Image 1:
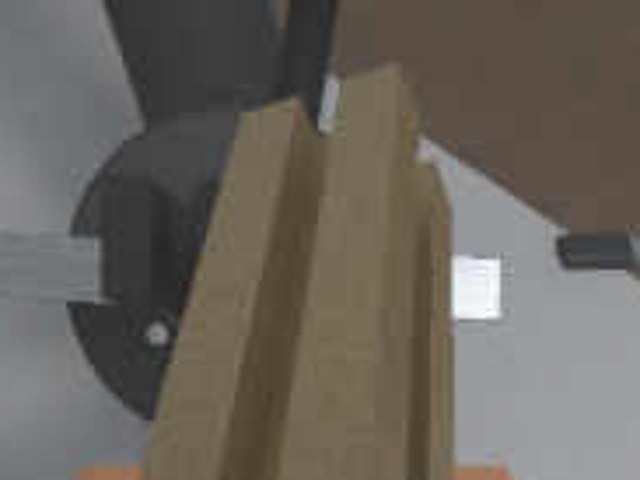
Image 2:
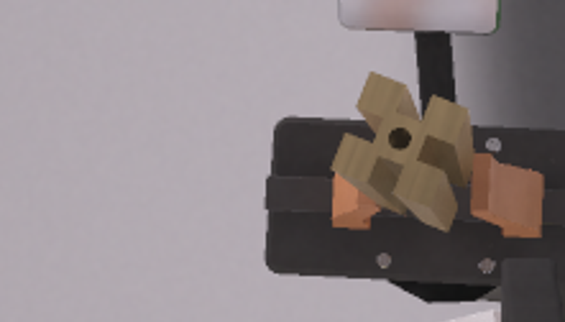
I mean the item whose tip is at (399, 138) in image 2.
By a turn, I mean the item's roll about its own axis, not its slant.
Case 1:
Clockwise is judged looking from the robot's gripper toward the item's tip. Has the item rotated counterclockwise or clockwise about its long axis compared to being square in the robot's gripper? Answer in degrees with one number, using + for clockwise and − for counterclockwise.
-18

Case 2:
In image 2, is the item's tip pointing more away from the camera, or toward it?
toward
